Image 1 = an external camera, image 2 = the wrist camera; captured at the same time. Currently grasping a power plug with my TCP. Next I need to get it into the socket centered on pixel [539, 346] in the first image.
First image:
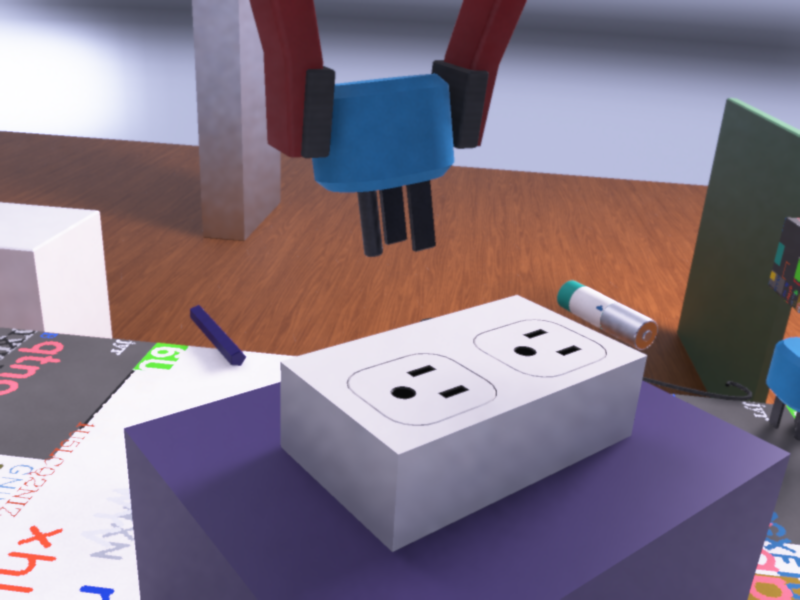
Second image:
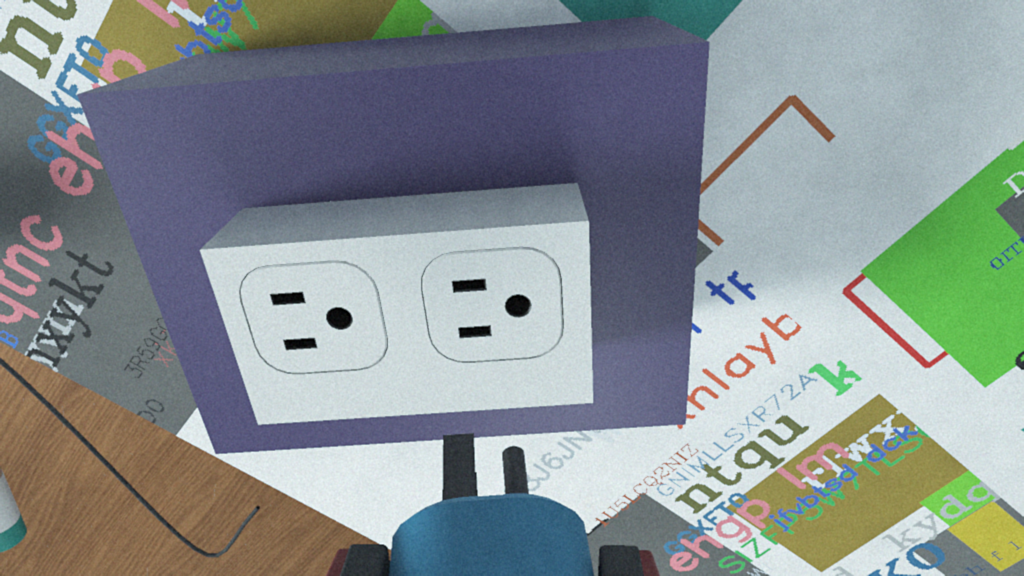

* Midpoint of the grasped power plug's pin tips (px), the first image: [393, 250]
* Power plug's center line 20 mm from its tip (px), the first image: [385, 171]
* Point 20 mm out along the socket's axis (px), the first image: [548, 280]
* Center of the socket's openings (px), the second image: [315, 320]
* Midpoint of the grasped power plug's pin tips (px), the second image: [485, 453]
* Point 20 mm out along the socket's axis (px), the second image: [290, 368]
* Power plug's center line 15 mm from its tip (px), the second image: [488, 516]
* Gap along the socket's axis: 30.1 mm
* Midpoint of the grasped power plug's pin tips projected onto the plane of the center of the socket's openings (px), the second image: [488, 370]
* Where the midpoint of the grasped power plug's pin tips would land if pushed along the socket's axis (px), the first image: [387, 355]
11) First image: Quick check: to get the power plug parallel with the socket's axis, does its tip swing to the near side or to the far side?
Far side
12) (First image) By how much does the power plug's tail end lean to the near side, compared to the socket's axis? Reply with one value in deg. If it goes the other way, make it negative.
-5
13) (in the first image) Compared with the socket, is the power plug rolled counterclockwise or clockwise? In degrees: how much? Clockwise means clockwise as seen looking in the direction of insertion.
Clockwise, 3°
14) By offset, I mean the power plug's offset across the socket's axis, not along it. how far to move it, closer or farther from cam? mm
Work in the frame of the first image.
farther, 15.6 mm
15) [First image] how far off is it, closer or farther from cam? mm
closer, 15.6 mm
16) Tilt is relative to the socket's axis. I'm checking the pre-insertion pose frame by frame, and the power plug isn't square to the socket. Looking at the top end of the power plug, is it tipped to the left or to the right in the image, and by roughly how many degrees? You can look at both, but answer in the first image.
To the left, about 9°
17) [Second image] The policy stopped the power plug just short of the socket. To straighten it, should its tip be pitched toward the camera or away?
Its tip should be pitched away from the camera.
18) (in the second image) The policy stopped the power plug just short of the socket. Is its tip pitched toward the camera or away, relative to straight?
Its tip is pitched toward the camera.
